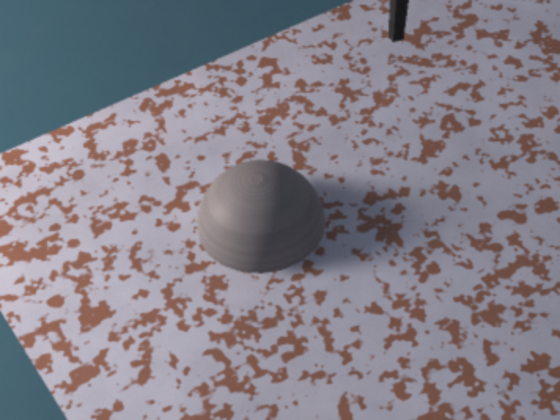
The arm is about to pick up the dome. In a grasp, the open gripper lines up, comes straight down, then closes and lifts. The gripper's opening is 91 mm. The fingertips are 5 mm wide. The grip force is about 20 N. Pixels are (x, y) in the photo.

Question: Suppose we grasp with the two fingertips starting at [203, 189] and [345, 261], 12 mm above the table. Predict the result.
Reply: It's held firmly, and lifts cleanly.
